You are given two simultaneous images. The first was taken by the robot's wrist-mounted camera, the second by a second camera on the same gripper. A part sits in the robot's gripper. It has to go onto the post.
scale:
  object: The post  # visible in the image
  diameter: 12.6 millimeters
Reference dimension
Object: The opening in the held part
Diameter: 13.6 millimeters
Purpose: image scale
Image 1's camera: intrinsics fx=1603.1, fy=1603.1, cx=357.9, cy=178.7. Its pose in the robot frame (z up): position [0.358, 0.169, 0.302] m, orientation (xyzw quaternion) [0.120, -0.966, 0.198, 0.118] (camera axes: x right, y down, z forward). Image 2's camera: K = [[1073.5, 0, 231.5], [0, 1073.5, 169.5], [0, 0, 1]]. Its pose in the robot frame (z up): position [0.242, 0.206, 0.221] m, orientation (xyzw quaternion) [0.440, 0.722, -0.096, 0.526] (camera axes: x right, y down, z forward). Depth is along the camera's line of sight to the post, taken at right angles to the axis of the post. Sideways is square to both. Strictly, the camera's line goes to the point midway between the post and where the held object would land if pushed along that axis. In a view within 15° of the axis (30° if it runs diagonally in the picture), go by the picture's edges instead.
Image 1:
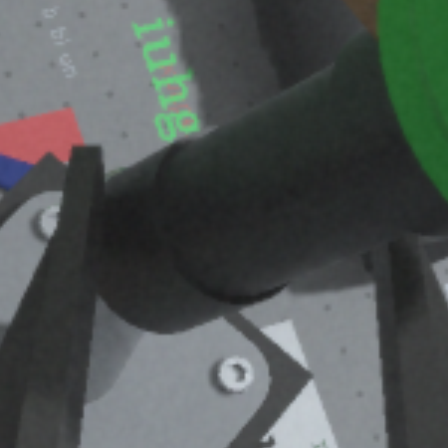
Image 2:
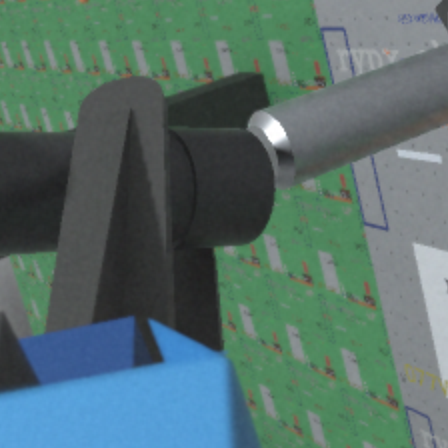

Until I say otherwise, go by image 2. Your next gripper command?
Tilt the part's rear end 16° down in the image and 14° farther from the camera, pivoting on its leading end. Move the part 3 mm up in the image and 5 mm farther from the camera. Then push it straight on.
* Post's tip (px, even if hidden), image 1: [141, 217]
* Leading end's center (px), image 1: [156, 250]
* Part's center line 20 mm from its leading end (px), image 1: [272, 195]
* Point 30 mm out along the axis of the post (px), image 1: [194, 101]
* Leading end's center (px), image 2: [239, 186]
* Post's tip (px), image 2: [261, 154]
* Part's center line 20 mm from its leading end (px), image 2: [119, 190]
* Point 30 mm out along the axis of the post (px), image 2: [81, 223]
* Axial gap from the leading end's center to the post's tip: 8 mm
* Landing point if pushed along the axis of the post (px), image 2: [284, 169]
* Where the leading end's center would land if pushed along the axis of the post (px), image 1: [144, 274]
